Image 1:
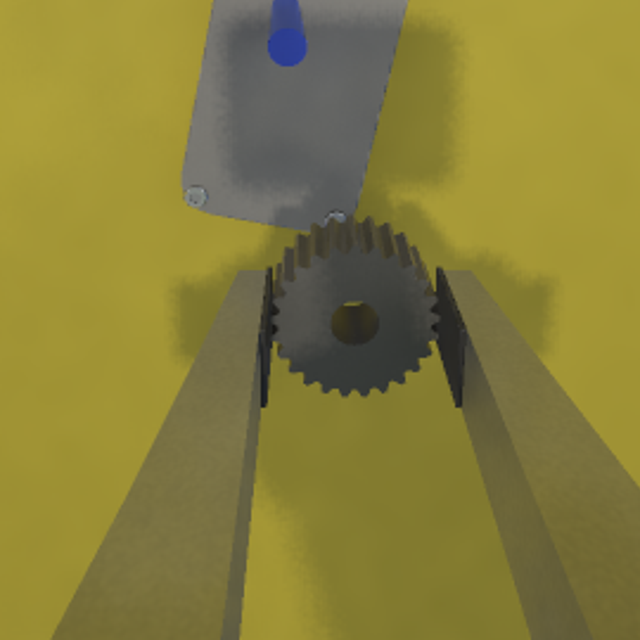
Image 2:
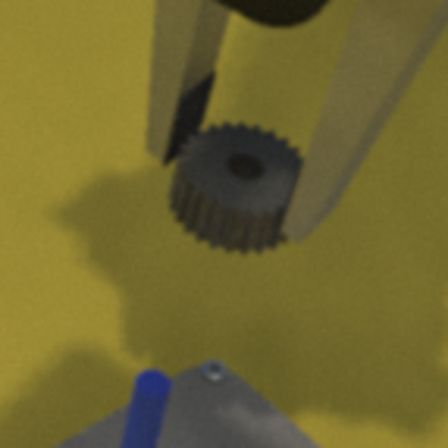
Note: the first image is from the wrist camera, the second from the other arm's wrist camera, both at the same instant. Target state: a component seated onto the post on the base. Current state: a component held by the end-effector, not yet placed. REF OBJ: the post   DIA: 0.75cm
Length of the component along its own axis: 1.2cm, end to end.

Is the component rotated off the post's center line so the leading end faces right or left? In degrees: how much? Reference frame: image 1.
right, 2°

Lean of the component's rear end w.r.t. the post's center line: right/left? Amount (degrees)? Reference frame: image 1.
left, 2°
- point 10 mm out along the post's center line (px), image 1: (288, 58)
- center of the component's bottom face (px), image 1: (350, 286)
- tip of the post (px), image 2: (153, 383)

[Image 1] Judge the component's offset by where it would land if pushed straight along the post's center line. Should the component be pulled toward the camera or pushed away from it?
pulled

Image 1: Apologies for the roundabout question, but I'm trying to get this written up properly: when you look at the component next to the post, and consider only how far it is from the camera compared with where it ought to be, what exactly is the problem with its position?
It's too far from the camera
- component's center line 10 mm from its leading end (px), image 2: (243, 173)
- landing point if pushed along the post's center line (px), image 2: (221, 252)
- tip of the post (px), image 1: (287, 47)
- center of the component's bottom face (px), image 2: (232, 207)
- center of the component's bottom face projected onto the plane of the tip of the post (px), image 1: (344, 251)
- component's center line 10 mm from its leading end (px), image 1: (354, 317)
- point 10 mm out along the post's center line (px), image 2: (161, 349)
